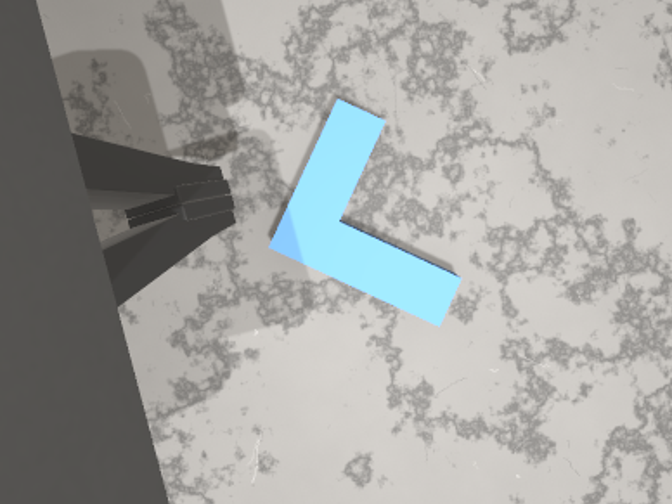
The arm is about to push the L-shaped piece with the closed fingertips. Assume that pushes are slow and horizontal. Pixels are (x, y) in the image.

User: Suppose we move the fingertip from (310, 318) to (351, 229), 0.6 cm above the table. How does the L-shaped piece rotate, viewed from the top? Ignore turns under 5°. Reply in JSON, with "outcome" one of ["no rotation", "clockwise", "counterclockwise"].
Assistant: {"outcome": "no rotation"}
